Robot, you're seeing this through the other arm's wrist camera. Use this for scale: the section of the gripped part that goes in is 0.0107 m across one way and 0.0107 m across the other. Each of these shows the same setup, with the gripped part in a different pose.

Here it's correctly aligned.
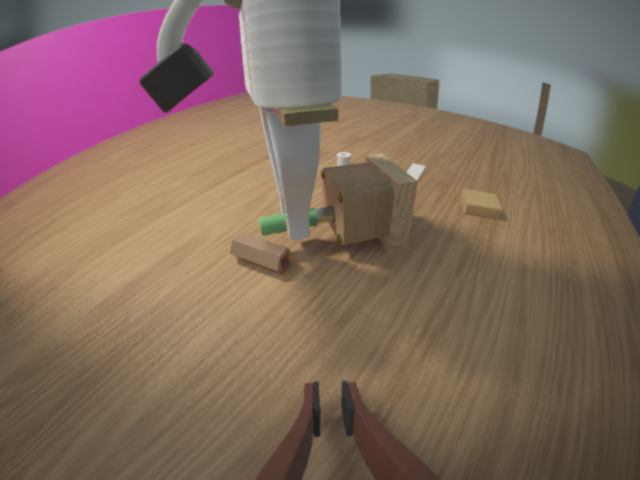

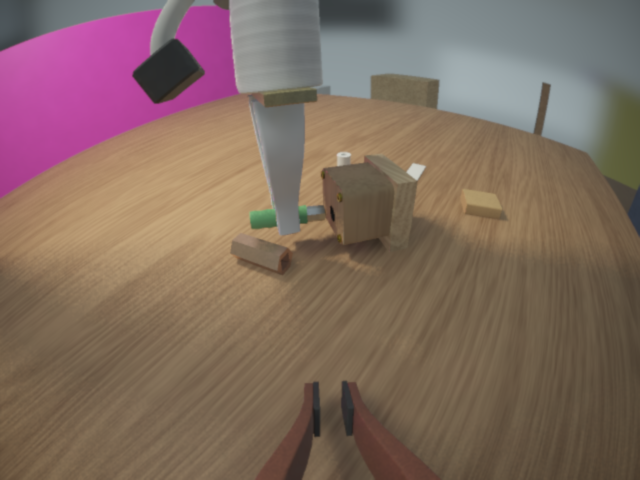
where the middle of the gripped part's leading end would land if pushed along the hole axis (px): [332, 211]

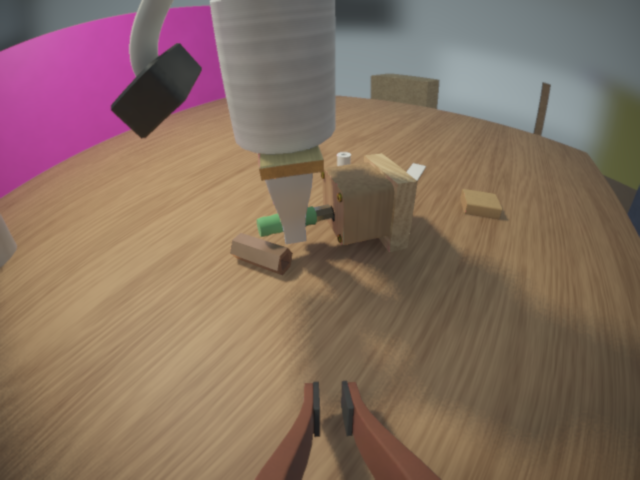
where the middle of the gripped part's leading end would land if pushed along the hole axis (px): [332, 211]

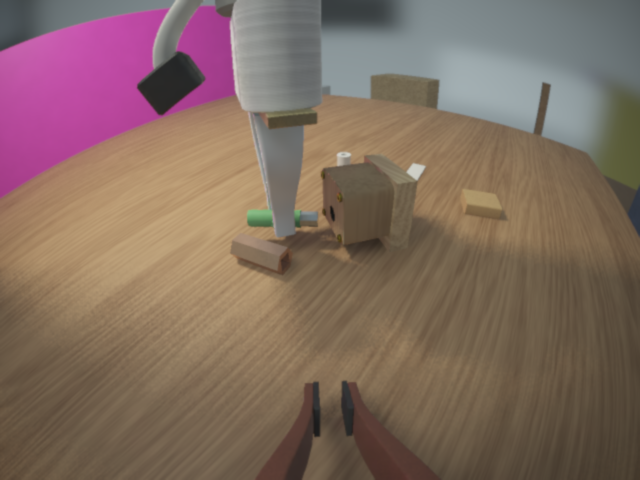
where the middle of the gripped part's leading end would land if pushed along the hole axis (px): [331, 216]

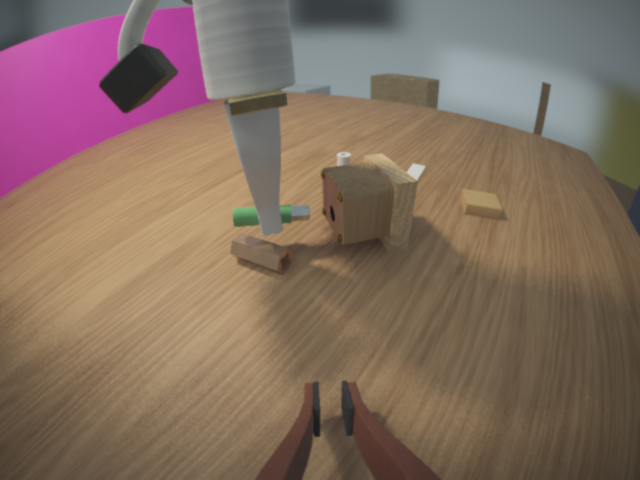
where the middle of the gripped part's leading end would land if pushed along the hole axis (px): [332, 208]

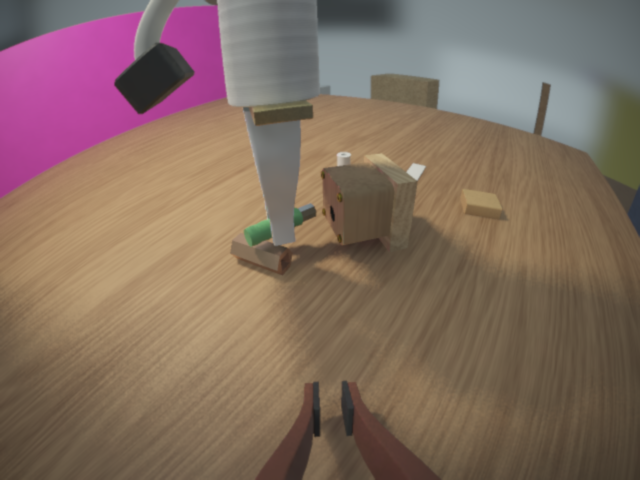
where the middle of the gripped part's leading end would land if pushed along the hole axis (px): [330, 207]

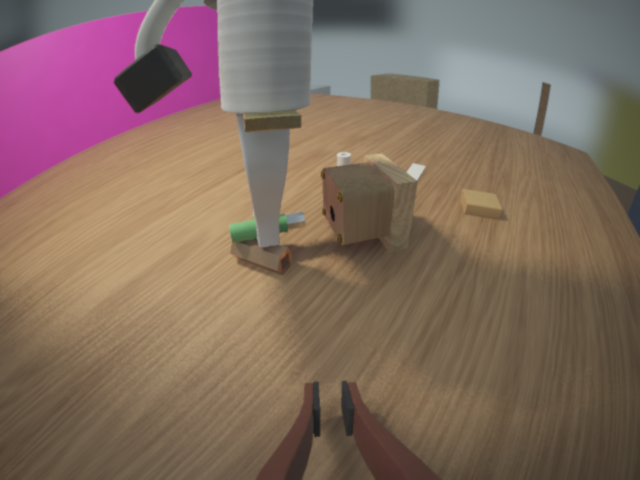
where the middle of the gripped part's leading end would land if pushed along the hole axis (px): [332, 214]

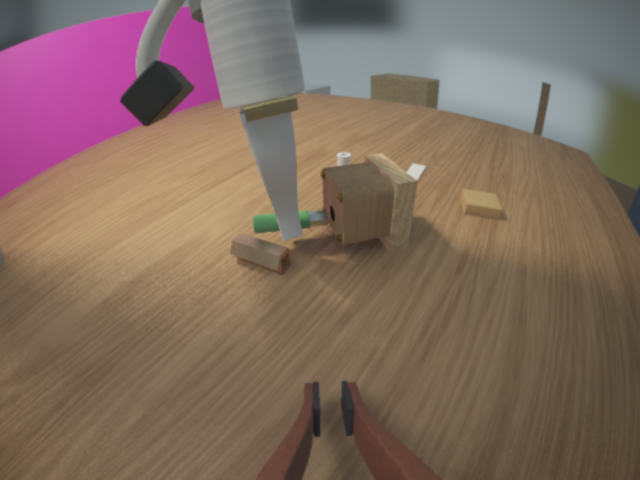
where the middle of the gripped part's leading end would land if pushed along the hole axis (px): [333, 216]
